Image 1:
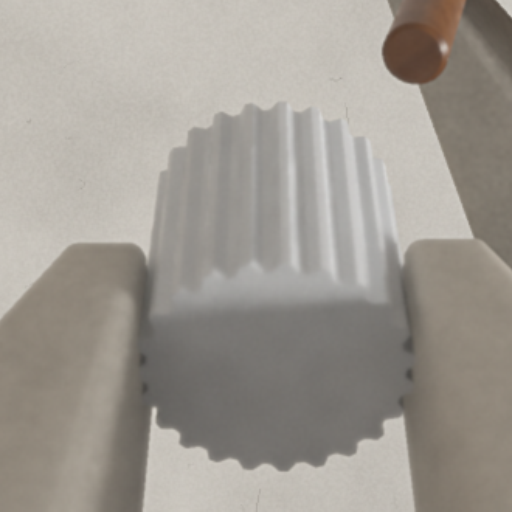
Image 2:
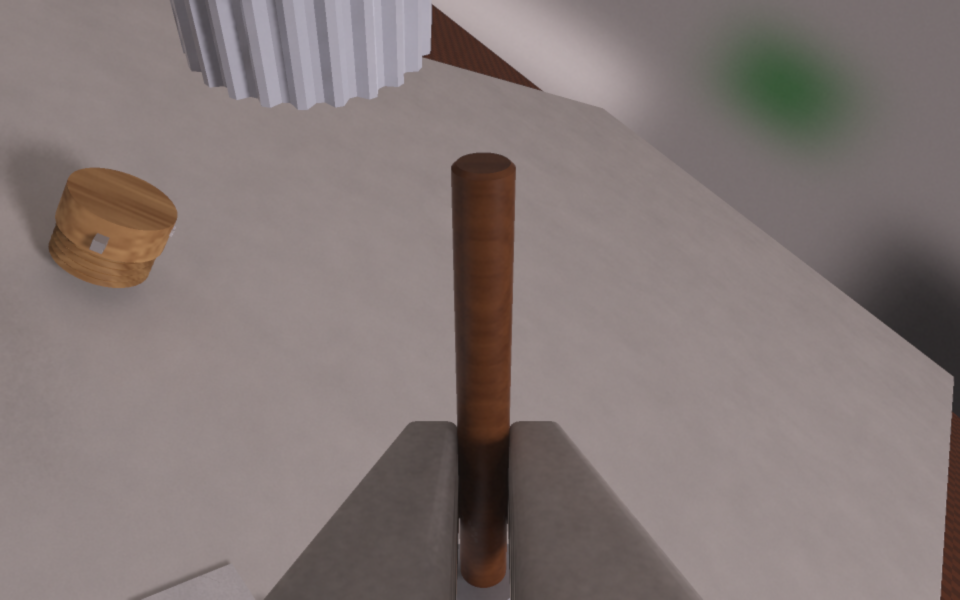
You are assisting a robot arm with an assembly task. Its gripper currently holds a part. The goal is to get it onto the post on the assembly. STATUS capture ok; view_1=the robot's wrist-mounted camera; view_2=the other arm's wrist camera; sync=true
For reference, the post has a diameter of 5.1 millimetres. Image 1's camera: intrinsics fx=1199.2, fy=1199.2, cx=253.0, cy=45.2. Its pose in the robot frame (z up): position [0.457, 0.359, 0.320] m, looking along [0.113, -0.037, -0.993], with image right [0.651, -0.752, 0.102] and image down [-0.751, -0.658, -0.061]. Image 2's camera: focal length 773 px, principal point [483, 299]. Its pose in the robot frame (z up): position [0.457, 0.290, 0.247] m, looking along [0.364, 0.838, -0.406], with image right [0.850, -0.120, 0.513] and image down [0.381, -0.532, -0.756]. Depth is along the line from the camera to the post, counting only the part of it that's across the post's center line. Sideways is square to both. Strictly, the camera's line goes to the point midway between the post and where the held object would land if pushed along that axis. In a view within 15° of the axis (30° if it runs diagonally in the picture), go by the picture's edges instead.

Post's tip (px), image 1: [414, 55]
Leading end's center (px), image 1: [273, 200]
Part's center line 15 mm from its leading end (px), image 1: [275, 346]
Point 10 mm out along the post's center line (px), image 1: [395, 105]
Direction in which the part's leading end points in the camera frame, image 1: [0.01, -0.49, 0.87]
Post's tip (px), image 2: [483, 162]
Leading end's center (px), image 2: [310, 37]
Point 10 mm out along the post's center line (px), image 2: [483, 29]
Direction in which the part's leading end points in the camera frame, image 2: [-0.06, 0.66, 0.75]
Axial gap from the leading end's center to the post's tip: 9 mm
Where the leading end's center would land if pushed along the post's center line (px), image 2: [324, 163]
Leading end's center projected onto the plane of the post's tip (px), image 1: [301, 147]
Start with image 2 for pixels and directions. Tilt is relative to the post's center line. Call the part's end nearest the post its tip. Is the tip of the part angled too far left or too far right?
Too far left
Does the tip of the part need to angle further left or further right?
Further right
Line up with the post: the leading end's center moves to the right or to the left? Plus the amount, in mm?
Right, 12 mm
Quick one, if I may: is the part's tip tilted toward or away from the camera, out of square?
Away
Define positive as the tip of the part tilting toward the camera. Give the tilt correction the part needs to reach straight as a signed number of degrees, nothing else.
17
